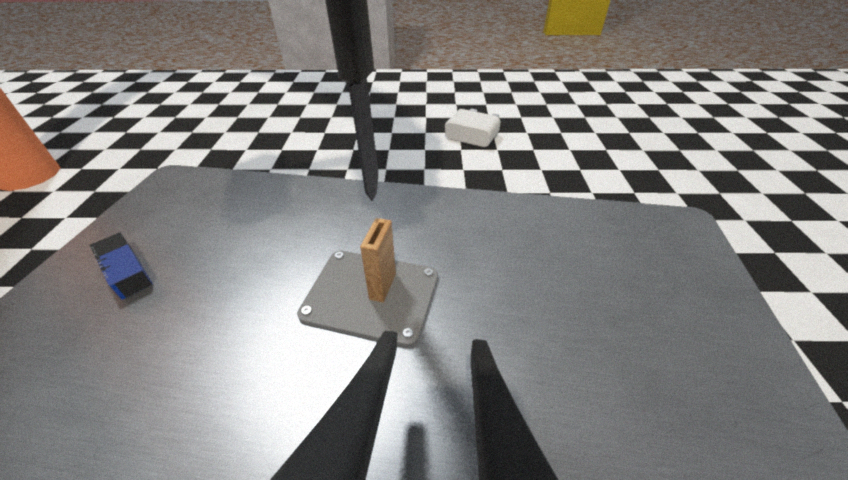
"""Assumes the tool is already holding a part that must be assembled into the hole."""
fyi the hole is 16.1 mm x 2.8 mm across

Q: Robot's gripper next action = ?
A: Move the part 1 mm left and 4 mm toward the camera. Then slide it straight in.
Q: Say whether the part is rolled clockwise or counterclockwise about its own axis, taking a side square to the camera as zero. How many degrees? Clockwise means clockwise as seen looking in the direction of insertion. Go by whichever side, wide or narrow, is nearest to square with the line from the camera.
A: Clockwise, 24 deg
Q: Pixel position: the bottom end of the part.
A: (374, 197)
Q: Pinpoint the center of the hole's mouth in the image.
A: (376, 232)
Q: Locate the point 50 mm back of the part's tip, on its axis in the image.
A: (359, 90)
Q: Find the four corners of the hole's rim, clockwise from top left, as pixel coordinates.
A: (379, 221), (384, 222), (373, 244), (367, 243)
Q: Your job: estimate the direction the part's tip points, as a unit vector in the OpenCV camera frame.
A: [0.02, 0.72, 0.70]
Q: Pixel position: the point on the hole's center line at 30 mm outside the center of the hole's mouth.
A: (370, 181)
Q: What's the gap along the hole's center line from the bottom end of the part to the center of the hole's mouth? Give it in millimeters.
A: 18 mm
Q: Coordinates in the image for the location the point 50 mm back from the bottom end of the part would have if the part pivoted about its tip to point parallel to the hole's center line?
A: (361, 89)
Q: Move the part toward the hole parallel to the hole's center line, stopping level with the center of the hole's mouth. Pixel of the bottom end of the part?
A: (377, 227)
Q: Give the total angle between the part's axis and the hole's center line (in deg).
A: 1 deg
